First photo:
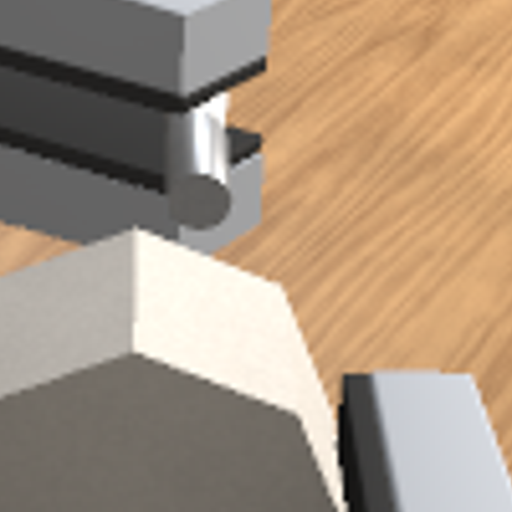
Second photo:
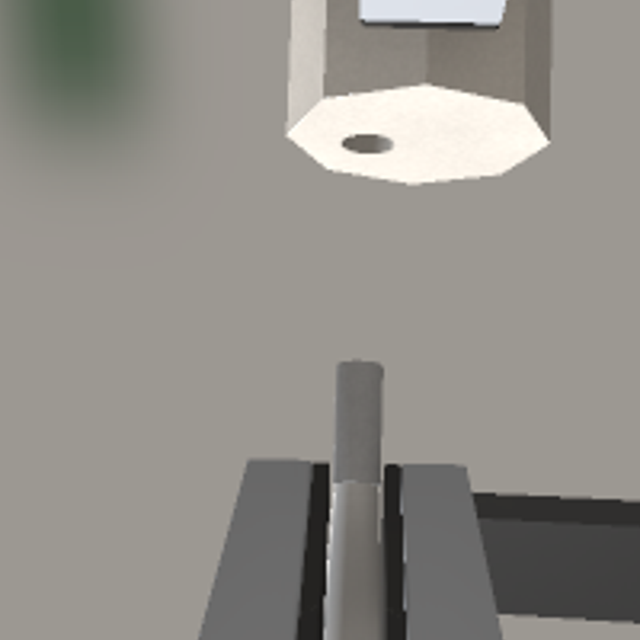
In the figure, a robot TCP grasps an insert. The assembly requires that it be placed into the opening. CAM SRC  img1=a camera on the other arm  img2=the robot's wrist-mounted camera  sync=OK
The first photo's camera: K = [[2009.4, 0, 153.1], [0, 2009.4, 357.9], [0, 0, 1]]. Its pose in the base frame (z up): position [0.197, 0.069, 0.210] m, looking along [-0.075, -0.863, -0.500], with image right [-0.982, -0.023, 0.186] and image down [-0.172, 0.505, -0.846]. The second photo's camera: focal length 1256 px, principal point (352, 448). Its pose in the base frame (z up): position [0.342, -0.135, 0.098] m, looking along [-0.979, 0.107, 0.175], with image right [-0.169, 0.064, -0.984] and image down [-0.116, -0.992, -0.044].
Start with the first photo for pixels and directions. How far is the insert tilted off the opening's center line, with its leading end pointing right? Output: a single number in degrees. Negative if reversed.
0
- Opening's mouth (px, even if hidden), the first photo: (160, 343)
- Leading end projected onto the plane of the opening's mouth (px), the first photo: (207, 342)
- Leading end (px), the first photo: (199, 202)
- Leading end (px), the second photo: (359, 365)
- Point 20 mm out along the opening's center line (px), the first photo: (159, 242)
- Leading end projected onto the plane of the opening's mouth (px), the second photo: (366, 155)
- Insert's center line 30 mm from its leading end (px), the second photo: (352, 593)
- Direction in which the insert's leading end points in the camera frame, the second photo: [0.03, -0.99, 0.13]
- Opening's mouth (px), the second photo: (368, 144)
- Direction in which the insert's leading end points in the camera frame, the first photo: [0.00, 0.48, -0.88]
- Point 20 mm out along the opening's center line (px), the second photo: (363, 291)
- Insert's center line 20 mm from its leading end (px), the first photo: (195, 124)
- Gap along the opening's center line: 28.9 mm

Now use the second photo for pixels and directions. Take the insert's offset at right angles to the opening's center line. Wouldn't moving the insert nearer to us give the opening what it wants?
Yes
